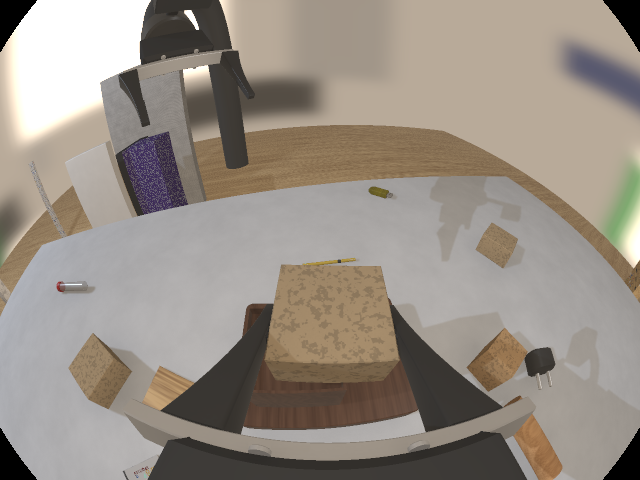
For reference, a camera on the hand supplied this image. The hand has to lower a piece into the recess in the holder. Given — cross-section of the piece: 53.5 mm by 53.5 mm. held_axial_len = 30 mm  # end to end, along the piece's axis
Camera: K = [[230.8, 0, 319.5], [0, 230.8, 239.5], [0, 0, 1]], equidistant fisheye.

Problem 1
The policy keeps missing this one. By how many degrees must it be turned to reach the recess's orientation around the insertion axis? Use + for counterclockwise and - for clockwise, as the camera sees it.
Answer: 5°
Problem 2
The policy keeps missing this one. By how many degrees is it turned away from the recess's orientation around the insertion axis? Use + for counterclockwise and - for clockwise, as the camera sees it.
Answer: -5°
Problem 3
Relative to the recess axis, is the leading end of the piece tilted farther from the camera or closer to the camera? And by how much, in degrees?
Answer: 0 degrees
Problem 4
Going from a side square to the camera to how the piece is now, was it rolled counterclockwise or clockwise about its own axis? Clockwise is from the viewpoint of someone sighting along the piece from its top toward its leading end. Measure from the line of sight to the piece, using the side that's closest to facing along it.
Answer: counterclockwise
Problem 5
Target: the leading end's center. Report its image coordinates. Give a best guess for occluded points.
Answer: [329, 337]
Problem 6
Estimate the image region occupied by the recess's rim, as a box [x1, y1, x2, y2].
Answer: [240, 305, 343, 388]
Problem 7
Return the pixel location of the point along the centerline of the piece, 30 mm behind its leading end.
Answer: [332, 307]
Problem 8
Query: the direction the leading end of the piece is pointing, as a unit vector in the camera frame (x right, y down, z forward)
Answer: [0.00, 0.78, 0.63]
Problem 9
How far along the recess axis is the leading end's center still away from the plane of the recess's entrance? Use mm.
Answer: 9 mm
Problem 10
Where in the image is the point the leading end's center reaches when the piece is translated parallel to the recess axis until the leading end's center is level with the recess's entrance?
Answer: [329, 343]
